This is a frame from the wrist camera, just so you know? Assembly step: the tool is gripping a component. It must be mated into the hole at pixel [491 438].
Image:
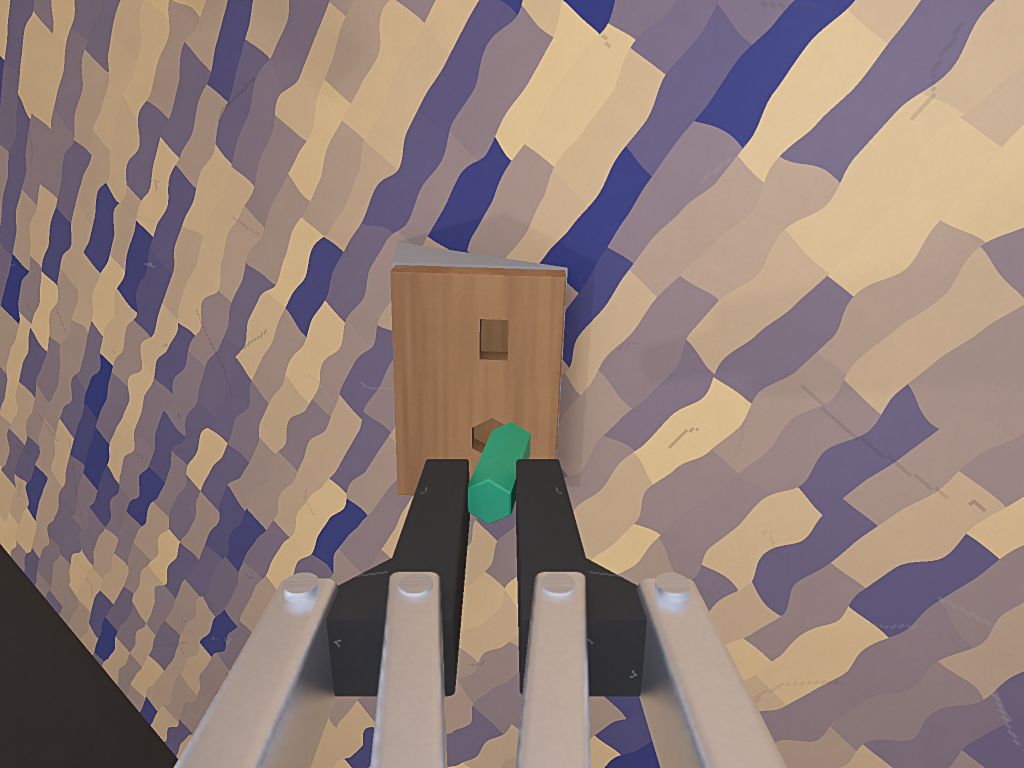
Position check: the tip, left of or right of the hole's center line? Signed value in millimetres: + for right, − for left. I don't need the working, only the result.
+4
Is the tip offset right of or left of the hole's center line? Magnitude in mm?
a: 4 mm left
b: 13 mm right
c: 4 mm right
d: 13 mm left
c
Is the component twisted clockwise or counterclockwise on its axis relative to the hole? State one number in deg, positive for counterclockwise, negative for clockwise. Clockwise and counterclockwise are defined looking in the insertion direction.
+1
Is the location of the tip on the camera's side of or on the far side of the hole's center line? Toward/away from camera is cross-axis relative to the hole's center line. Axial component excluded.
Camera's side
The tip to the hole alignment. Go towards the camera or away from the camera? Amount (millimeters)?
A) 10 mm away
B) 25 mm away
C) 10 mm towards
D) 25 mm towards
A
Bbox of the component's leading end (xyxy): [492, 422, 531, 460]
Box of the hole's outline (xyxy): [472, 419, 511, 457]
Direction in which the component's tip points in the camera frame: [0.17, -0.37, 0.91]
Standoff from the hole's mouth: 20 mm
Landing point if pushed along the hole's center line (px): (513, 403)
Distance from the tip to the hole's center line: 11 mm
